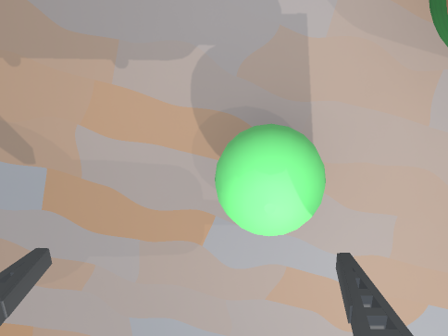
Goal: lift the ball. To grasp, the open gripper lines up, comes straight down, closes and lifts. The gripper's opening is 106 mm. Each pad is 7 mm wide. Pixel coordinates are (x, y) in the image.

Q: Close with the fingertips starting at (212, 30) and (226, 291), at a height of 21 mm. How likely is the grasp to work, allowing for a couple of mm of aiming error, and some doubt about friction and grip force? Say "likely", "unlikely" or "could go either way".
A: unlikely
